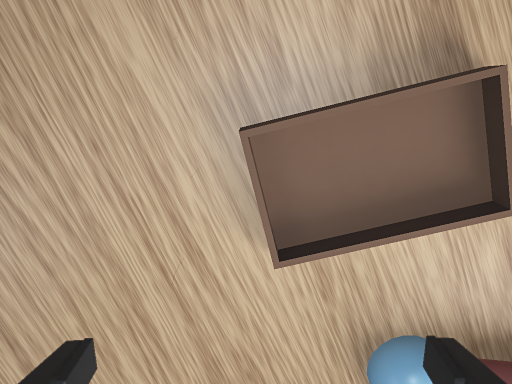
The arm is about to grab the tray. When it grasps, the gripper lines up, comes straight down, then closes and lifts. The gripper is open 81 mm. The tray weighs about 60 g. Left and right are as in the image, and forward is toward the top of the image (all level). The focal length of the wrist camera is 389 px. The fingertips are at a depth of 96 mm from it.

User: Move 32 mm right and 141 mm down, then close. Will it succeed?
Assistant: Yes

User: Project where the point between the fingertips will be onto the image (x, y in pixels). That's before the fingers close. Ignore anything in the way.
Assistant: [310, 196]

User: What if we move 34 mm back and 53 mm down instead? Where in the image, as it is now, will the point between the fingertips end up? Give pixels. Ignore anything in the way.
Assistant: [258, 337]

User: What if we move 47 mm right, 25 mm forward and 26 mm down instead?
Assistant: [418, 219]
